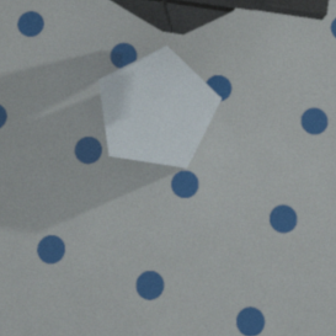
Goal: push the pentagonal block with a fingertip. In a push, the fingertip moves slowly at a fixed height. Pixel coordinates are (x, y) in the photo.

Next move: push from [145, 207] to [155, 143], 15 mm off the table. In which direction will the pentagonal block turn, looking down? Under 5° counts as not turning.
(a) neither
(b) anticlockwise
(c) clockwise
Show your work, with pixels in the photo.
In the photo, it goes mostly up.
The center of mass is at [159, 114].
The push's line passes through the center of mass.
Pushing up, through the center of mass, slides it with almost no turn.
Answer: a
